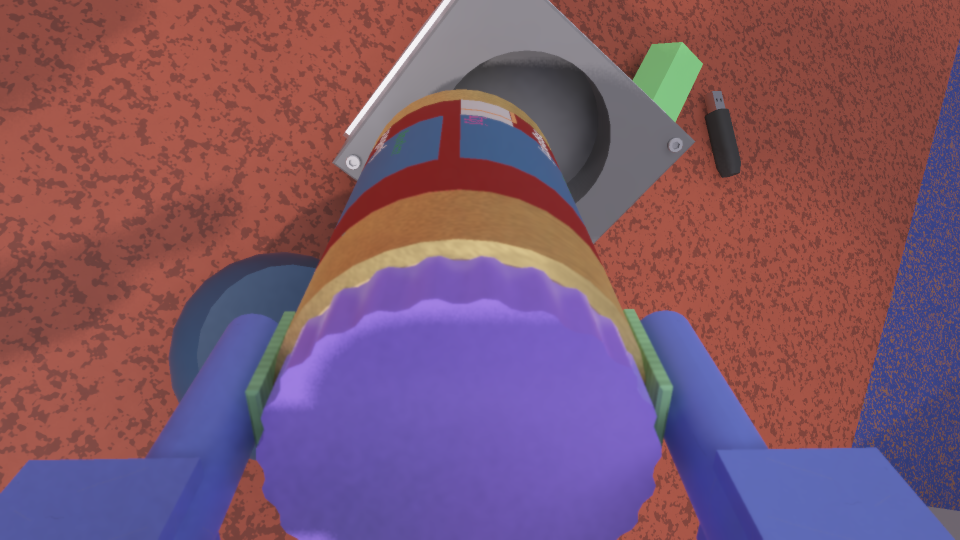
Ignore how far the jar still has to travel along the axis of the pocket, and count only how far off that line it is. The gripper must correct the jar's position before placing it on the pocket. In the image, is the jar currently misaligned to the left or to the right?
To the left
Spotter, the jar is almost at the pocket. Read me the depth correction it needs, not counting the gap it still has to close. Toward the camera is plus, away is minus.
+2.5 mm
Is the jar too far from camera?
Yes
